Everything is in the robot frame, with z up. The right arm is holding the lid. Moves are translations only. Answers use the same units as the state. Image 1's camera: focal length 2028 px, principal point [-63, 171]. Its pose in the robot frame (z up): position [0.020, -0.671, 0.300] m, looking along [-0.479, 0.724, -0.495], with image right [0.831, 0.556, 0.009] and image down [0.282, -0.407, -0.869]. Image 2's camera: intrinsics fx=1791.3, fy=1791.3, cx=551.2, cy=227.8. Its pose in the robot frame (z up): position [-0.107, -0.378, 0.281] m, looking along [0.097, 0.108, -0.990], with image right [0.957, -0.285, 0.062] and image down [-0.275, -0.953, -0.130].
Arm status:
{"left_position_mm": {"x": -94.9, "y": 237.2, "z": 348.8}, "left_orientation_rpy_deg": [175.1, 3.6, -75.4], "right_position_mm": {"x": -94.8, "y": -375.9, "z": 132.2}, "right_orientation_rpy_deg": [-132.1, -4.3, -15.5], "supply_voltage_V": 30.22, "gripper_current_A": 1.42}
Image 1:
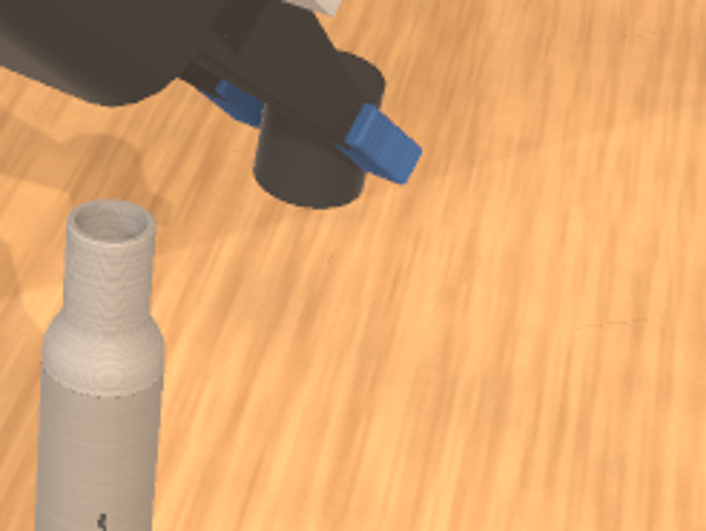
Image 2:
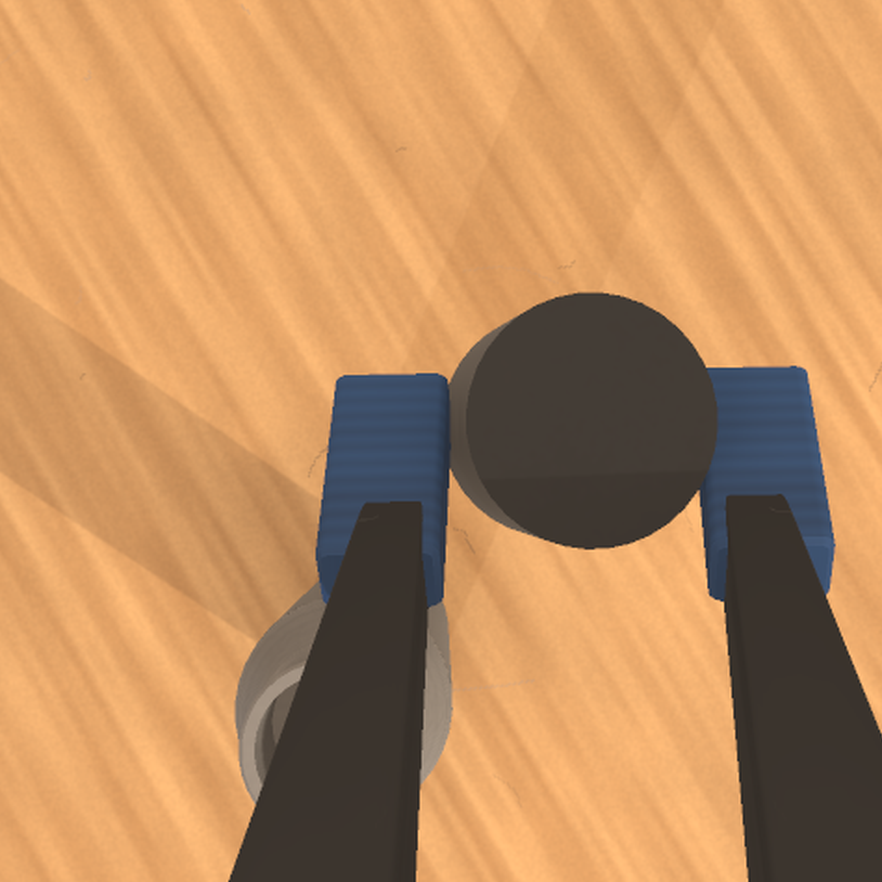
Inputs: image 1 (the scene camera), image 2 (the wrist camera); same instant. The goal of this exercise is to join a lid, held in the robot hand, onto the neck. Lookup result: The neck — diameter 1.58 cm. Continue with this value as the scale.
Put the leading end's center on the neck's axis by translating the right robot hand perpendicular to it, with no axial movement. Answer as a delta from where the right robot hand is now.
{"x": -26.7, "y": -21.7, "z": 0.0}
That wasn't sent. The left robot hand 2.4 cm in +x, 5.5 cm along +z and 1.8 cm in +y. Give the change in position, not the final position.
{"x": 24.0, "y": 18.0, "z": 55.0}
